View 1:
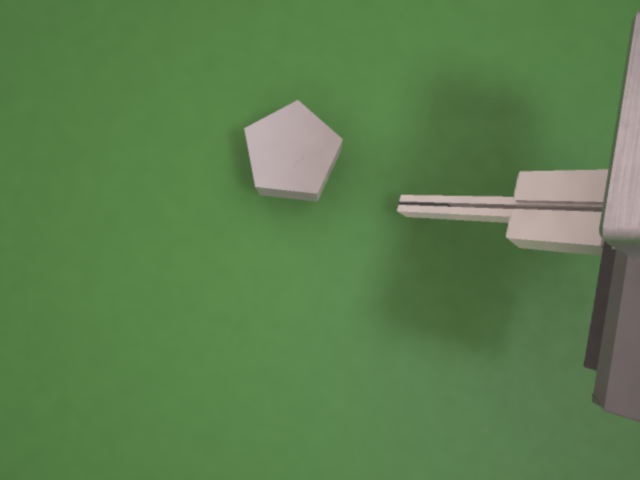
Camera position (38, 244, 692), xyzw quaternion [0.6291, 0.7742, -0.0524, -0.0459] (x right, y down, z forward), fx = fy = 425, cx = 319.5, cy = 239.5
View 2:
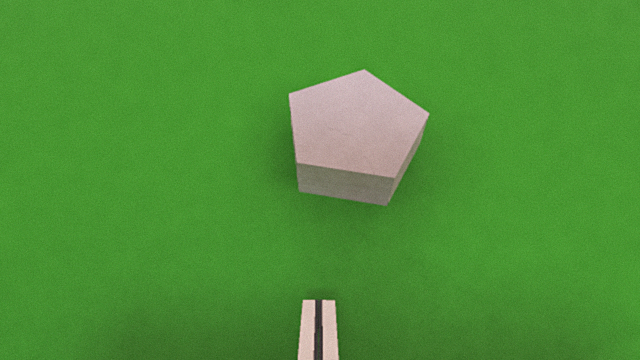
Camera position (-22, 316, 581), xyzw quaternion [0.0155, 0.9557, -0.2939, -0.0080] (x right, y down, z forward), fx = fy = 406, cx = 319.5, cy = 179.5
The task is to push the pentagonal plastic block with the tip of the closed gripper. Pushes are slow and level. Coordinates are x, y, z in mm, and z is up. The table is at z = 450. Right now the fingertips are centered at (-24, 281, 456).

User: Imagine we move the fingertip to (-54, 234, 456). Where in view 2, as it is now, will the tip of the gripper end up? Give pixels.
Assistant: (397, 182)

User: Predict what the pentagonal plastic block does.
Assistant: It slides, and turns counterclockwise by about 15° (seen from above).
